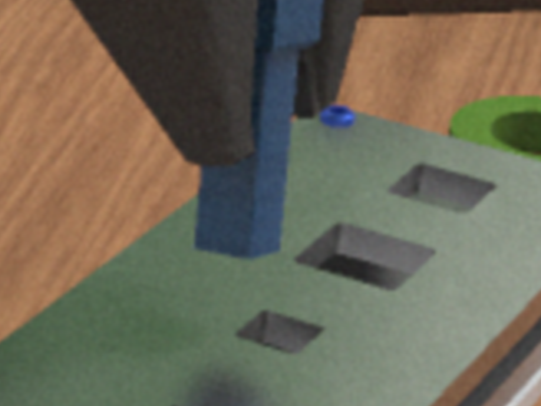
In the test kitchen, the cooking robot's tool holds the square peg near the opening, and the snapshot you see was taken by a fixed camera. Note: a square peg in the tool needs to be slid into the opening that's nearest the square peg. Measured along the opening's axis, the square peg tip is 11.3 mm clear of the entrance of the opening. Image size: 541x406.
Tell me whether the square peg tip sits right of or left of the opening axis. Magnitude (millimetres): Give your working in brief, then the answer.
Leading end at (236, 249), opening at (279, 331)
Gap along the axis ≈ 11.3 mm
Pushed straight in, it lands at (230, 323)
Its miss has a component of 50.2 px left
Scale that way ≈ 7.31 px/mm
Offset = 50.2 / 7.31 = 6.9 mm
Answer: Left, 6.9 mm
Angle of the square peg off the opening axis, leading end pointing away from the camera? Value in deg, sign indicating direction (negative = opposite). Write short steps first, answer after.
If it were straight, the square peg would be seen about 64° from end-on
It's seen about 78° from end-on
Its top leans 78 - 64 = 14° away from the camera, so its leading end points towards the camera
Answer: -14
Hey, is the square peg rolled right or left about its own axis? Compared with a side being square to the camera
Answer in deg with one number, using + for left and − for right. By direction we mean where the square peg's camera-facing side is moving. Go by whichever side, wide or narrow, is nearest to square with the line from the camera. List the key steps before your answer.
Across its leading end, its midline runs from (208, 243) to (265, 255)
Square to the camera, that would run from (204, 246) to (269, 252)
So it's rolled about 29° left
Answer: +29
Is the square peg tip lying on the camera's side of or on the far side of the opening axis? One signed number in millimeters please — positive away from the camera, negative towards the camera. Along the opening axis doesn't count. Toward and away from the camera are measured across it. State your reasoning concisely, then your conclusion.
Leading end at (236, 249), opening at (279, 331)
Gap along the axis ≈ 11.3 mm
Pushed straight in, it lands at (230, 323)
Its miss has a component of 3.5 px away from the camera
Scale that way ≈ 3.4 px/mm
Offset = 3.5 / 3.4 = 1.0 mm
Answer: +1.0
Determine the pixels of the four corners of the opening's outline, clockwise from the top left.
(232, 335), (263, 308), (326, 327), (296, 355)
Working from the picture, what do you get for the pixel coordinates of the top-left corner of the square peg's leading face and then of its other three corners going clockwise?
(191, 248), (225, 239), (281, 250), (248, 260)
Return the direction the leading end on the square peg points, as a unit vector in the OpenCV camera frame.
[-0.09, 0.98, 0.18]
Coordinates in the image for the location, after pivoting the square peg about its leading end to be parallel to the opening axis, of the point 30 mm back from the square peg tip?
(256, 44)
